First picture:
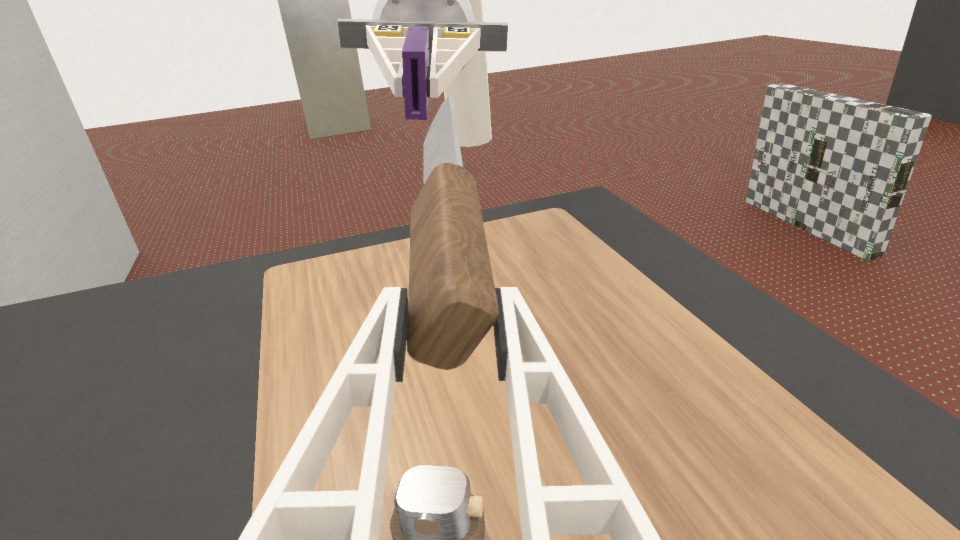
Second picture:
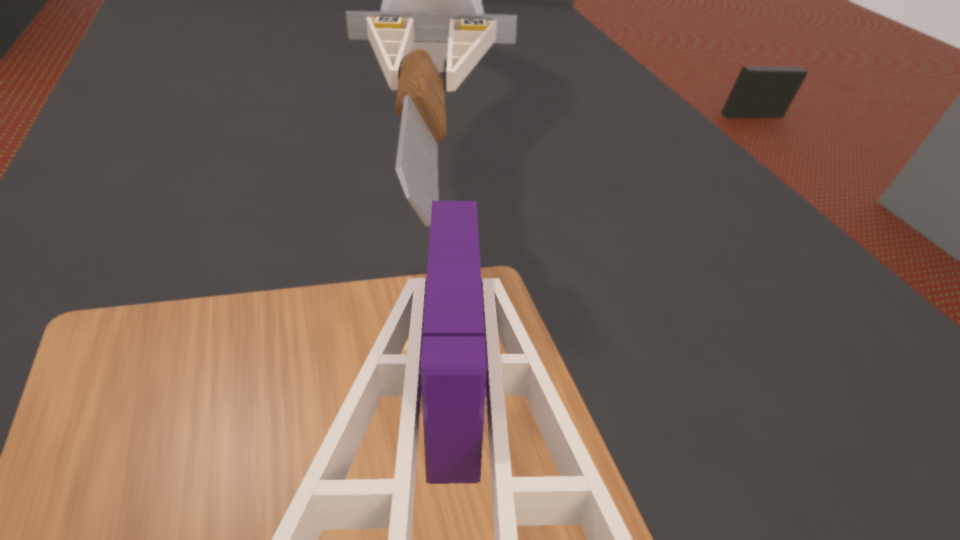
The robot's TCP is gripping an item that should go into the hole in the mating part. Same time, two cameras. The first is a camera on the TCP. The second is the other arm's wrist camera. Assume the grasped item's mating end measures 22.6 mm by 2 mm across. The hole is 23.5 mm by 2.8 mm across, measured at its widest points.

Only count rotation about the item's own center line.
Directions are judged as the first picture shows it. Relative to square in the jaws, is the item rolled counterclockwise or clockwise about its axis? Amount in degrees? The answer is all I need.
28° clockwise

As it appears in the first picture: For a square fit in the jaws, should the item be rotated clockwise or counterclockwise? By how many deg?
28° counterclockwise
